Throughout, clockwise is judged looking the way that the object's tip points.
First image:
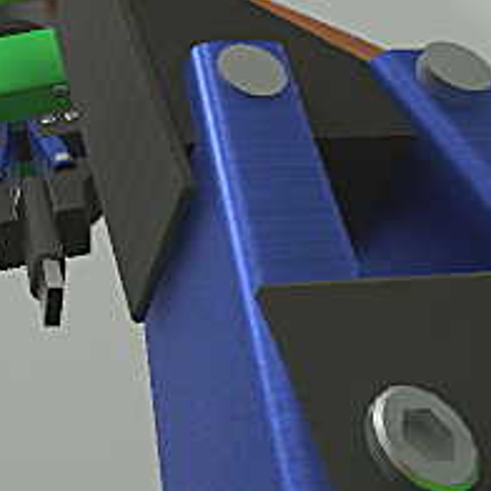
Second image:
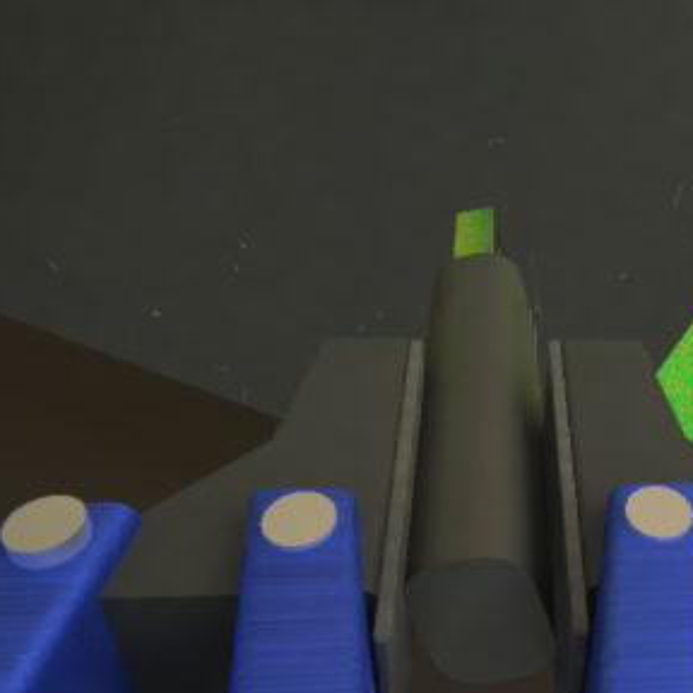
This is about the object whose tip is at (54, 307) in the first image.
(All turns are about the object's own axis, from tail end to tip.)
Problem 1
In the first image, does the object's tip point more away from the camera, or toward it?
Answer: Toward

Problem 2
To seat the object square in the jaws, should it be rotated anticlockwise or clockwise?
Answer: Clockwise
